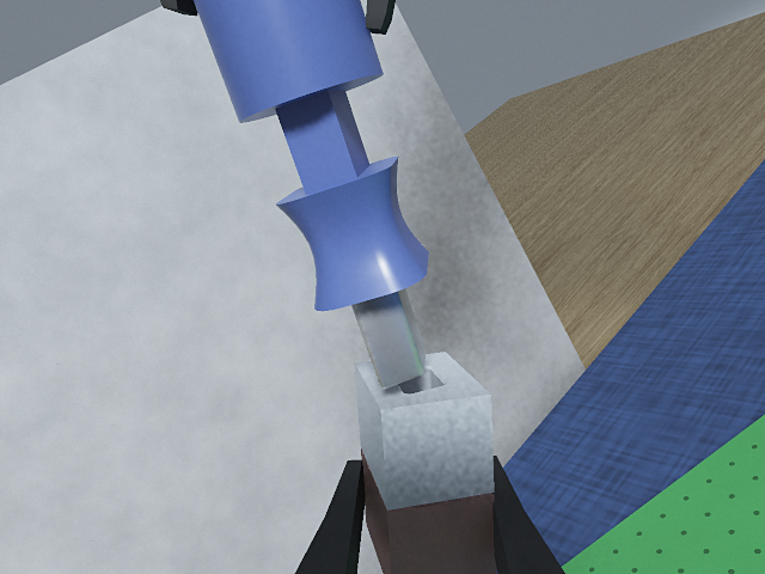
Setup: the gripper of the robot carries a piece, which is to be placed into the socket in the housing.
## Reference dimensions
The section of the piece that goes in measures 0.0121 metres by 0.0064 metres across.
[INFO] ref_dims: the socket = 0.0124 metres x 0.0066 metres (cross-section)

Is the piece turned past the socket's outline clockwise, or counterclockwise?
clockwise
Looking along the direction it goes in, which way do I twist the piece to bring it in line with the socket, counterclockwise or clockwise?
Twist it 18° counterclockwise.
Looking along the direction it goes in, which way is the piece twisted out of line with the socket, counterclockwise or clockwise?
It's twisted 18° clockwise out of line.
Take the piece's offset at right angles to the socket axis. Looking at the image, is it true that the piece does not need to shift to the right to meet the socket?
No
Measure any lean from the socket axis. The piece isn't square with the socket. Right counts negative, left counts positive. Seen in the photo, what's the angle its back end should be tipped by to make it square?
-15°
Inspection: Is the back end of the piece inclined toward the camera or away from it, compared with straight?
The back end is inclined 4° toward the camera.
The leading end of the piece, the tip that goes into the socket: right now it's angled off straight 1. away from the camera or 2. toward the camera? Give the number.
1
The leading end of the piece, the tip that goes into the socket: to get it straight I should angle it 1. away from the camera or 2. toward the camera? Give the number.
2
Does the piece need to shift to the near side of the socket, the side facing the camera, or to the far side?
far
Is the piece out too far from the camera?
No
